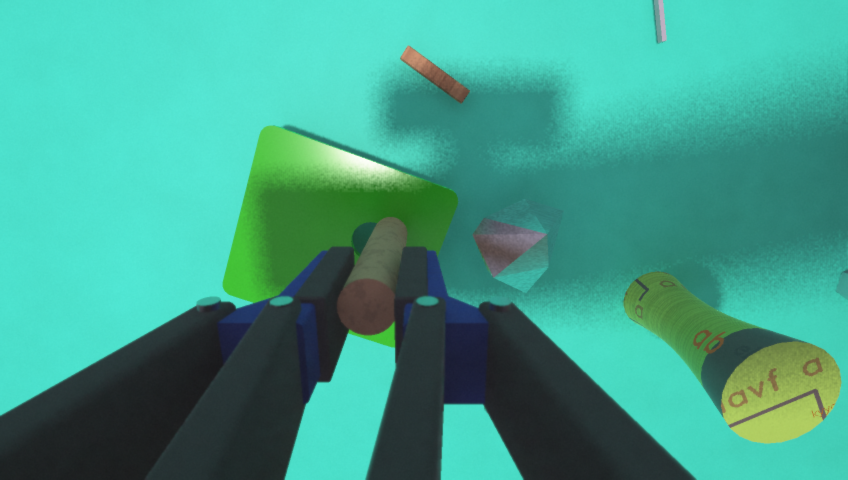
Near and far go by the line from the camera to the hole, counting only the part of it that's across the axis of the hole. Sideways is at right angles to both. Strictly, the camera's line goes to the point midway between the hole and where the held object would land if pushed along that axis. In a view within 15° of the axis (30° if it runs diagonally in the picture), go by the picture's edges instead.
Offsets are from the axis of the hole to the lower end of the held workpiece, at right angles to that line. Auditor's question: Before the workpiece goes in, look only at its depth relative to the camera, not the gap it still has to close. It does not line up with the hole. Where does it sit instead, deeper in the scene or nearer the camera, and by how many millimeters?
Nearer the camera, 8.3 mm
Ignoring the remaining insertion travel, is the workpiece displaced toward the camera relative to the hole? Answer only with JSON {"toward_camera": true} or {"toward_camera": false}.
{"toward_camera": true}
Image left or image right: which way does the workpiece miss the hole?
Image right
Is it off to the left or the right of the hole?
right
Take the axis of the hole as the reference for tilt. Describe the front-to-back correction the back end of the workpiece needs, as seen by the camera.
Leaning away from the camera
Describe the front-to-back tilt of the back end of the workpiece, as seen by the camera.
Leaning toward the camera
